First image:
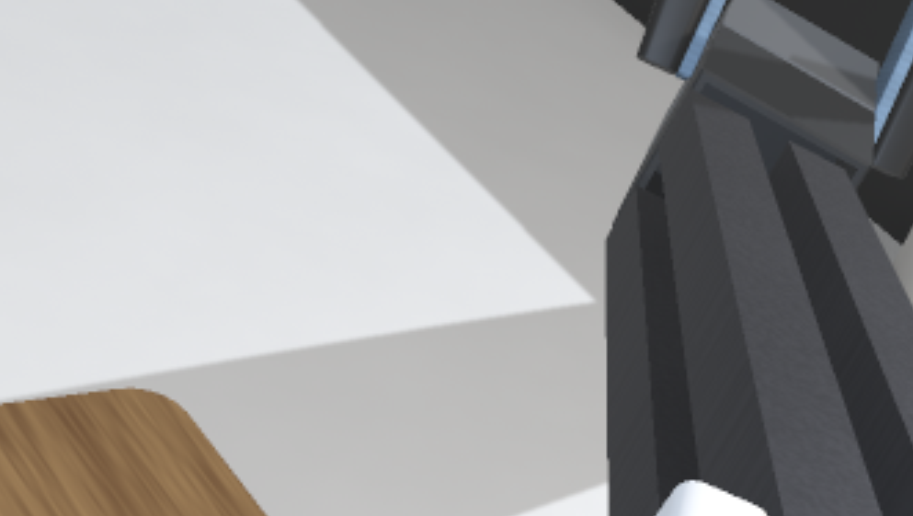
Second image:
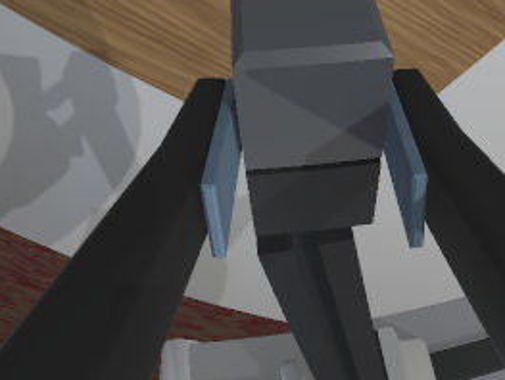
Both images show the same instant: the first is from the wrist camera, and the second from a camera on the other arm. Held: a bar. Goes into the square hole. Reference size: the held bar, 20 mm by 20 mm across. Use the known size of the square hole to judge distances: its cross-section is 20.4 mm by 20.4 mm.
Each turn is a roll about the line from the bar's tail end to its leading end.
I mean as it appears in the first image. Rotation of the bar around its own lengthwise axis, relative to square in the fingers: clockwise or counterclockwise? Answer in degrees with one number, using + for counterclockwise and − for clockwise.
0
